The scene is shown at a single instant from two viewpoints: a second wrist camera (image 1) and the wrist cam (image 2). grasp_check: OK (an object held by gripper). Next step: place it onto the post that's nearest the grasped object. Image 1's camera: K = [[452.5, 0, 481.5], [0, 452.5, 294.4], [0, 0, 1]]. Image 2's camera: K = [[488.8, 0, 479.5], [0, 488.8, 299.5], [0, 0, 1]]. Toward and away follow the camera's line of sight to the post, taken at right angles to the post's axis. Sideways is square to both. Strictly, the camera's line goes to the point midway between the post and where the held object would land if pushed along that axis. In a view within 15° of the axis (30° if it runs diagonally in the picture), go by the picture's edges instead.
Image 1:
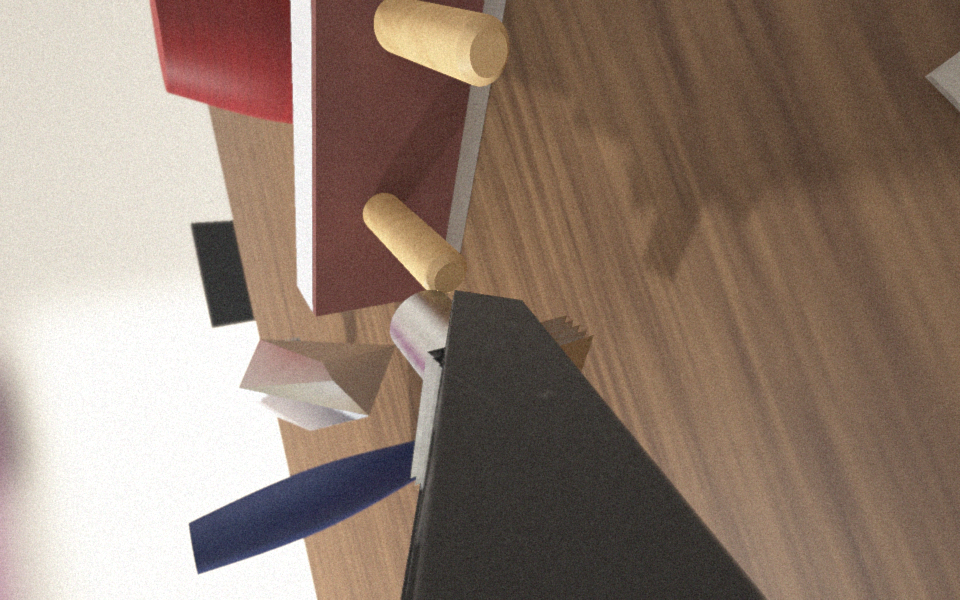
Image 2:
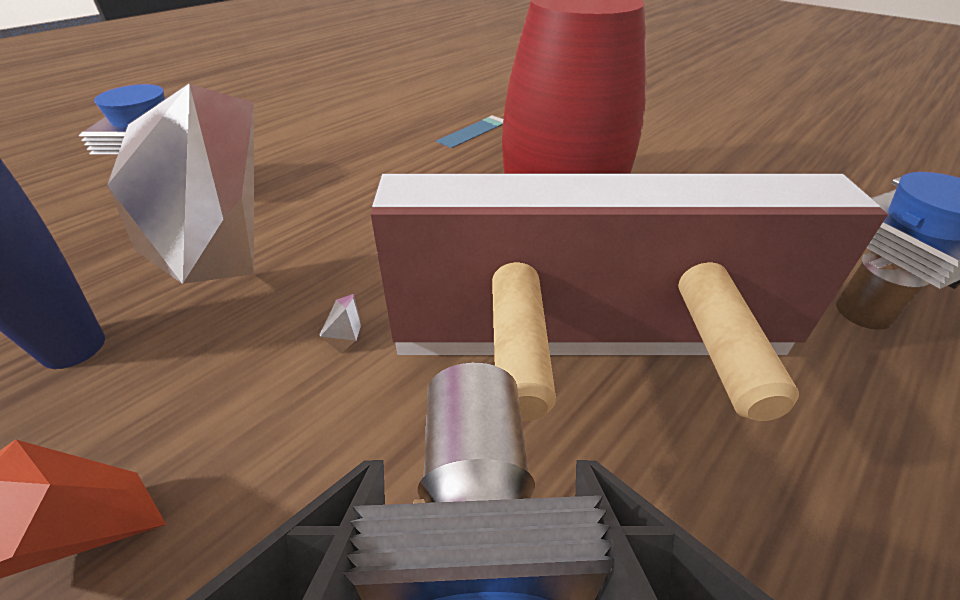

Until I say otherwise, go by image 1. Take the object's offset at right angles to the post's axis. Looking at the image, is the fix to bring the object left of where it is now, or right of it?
The fix is to bring it right.
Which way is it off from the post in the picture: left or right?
Left
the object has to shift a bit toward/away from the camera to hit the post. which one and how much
toward, 4.1 mm
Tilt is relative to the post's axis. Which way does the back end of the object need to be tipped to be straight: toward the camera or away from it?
The back end needs to be tipped away from the camera.
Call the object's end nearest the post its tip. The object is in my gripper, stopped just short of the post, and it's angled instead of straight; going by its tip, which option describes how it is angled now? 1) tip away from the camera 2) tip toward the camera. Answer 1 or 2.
1
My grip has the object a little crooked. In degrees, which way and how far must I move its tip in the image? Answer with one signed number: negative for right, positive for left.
-2°
